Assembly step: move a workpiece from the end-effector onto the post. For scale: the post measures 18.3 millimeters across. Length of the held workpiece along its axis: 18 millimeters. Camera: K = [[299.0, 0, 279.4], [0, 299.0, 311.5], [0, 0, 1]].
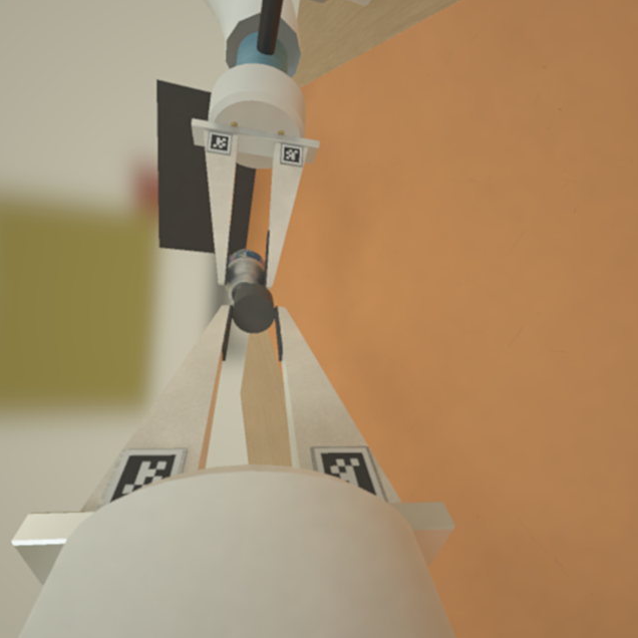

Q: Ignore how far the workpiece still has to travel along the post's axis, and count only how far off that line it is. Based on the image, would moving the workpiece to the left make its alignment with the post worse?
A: No
